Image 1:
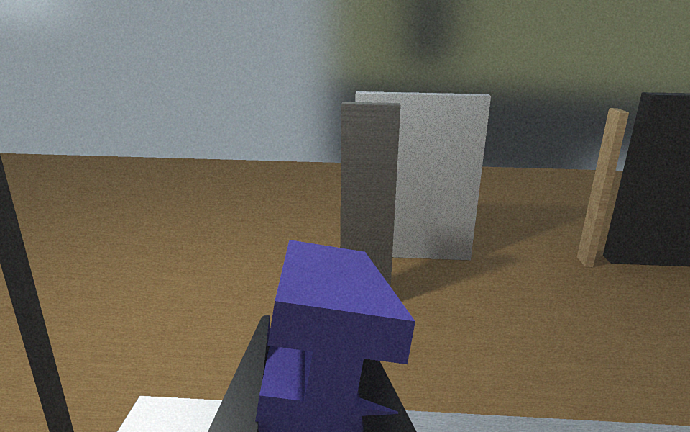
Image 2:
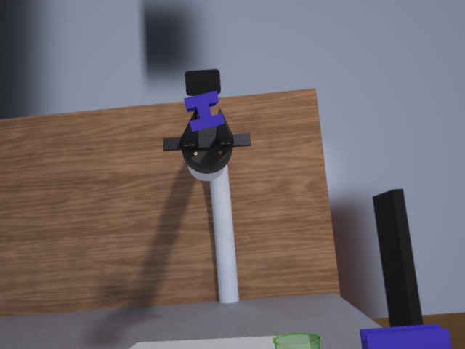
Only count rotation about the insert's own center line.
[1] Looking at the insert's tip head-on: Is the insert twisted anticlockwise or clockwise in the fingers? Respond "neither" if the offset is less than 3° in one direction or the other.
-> anticlockwise
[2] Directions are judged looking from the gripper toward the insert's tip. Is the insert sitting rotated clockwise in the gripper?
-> yes
